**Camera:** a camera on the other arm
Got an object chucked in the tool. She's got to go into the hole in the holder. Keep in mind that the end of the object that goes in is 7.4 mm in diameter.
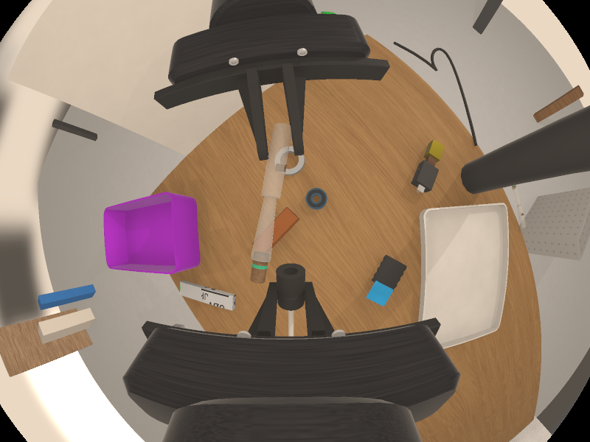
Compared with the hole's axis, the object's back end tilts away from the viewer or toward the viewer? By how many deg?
Away, 16°

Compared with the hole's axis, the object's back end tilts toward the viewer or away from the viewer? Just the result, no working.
Away

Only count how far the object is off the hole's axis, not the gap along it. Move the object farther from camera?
Yes

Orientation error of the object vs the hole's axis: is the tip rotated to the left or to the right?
Left

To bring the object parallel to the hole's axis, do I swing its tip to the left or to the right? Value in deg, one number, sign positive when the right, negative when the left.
12
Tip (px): (257, 280)
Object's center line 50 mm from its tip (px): (273, 179)
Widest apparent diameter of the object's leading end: 15 px
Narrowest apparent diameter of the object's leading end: 5 px
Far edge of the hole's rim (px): (290, 267)
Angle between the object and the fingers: 17°
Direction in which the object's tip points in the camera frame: [-0.16, 0.98, 0.05]
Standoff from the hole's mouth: 1.3 mm
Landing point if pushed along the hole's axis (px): (257, 283)
